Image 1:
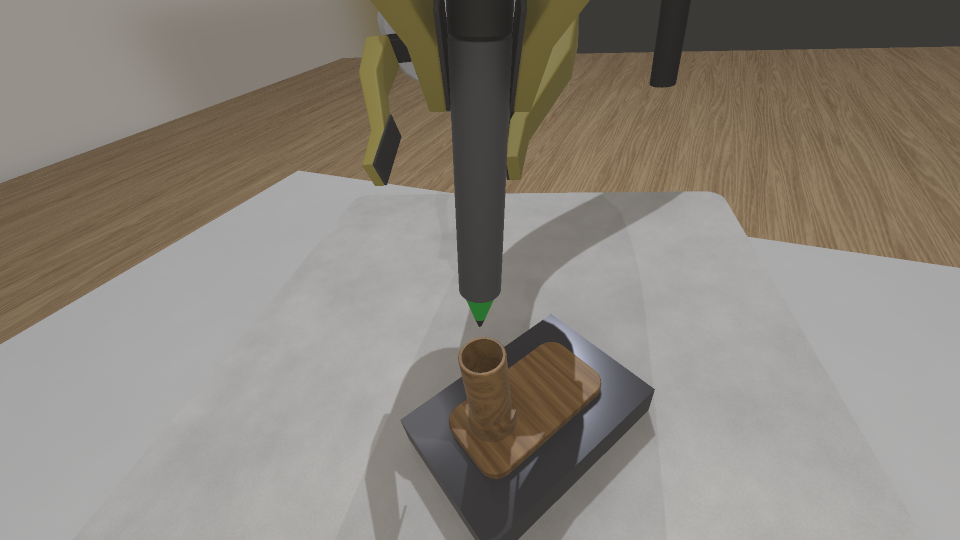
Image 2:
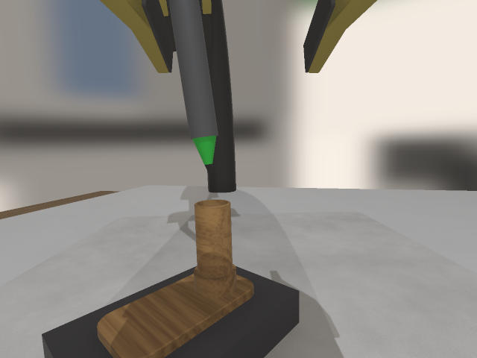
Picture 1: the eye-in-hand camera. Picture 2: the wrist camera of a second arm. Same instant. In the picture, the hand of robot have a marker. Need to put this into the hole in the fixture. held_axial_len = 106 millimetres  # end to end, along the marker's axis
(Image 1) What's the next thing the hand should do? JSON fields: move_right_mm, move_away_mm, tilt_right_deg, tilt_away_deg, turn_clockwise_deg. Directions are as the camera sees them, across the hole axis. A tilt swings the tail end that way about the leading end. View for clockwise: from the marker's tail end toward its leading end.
{"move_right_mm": -1.1, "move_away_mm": -0.9, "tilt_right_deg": -6, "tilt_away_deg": 0, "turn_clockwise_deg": 0}
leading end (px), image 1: (479, 325)
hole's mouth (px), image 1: (482, 355)
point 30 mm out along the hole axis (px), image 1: (473, 302)
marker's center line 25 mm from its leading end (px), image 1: (479, 275)
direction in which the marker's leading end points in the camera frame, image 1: [0.00, 0.78, 0.63]
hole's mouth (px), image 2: (212, 202)
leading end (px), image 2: (209, 172)
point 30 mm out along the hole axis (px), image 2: (210, 147)
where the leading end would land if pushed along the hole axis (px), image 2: (210, 203)
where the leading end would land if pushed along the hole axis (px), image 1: (484, 353)
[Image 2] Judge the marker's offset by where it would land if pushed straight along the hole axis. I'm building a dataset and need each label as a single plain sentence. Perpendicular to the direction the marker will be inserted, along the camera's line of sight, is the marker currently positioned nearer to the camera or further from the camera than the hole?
It is positioned nearer to the camera.
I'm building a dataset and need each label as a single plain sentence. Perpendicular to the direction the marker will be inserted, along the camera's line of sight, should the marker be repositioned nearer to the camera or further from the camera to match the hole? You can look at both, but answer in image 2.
It should be repositioned further from the camera.
